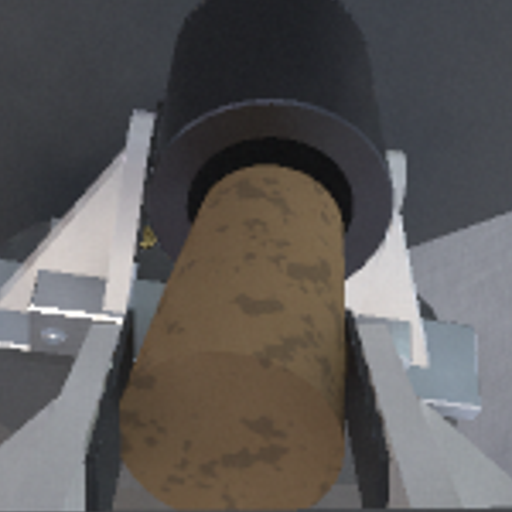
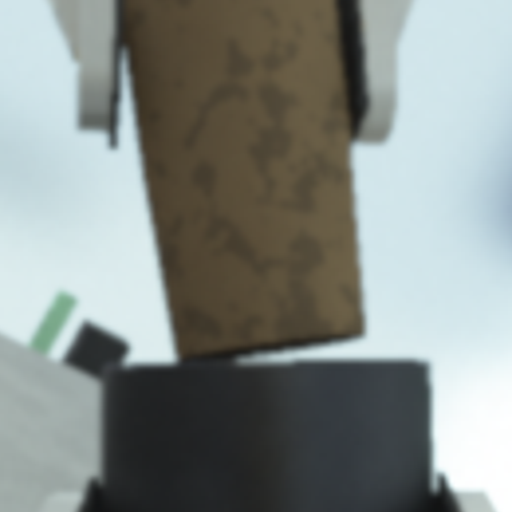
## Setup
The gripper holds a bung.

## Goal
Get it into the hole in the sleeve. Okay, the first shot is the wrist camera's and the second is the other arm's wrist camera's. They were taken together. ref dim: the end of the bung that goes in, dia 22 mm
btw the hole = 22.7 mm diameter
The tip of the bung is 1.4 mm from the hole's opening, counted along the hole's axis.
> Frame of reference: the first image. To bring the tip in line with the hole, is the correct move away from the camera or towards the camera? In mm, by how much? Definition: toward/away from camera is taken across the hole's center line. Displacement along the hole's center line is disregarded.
Towards, 2.4 mm
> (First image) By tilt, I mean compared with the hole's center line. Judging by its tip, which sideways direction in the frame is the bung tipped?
Right
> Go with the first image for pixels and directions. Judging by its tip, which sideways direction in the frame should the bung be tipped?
Left
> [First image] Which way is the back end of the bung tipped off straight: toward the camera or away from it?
The back end is tipped toward the camera.
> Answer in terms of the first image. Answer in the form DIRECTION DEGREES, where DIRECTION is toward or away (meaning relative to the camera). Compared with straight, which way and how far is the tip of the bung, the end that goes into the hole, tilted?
away 3
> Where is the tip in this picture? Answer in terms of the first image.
(270, 227)
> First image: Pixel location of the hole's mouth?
(270, 207)
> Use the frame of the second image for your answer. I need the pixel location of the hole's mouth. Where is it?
(267, 363)
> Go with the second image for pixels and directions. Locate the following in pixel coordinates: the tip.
(271, 349)
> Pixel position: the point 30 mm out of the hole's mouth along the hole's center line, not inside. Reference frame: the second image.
(263, 80)
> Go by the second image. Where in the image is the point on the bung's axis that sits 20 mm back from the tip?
(246, 158)
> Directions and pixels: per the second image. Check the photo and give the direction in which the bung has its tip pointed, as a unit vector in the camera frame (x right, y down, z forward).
[0.13, 0.97, -0.20]
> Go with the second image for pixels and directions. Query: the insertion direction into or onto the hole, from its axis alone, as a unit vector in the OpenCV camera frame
[0.02, 0.99, -0.16]
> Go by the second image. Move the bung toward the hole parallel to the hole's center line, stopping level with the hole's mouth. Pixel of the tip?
(271, 362)
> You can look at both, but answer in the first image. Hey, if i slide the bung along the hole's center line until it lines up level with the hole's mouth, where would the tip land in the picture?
(270, 221)
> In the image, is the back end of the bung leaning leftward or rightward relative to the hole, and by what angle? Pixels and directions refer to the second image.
Leftward, 7°
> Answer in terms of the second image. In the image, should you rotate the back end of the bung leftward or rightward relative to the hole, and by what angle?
Rightward, 7°
